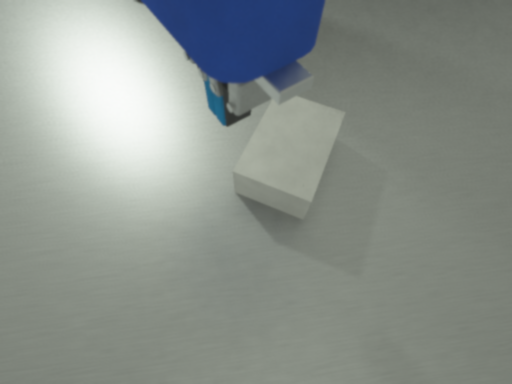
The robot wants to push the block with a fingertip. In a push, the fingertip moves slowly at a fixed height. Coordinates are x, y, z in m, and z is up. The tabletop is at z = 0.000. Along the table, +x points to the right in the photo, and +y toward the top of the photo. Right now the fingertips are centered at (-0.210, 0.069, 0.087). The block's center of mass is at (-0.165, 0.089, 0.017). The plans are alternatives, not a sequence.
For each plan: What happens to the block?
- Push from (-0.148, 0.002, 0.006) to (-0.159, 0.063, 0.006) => It slides along with almost no turn.
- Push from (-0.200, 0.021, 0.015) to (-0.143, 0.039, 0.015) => It slides, and turns counterclockwise by about 30° (seen from above).
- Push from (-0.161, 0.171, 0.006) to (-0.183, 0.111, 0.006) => It slides, and turns counterclockwise by about 20° (seen from above).
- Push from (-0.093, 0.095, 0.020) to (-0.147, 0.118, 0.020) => It slides, and turns counterclockwise by about 40° (seen from above).
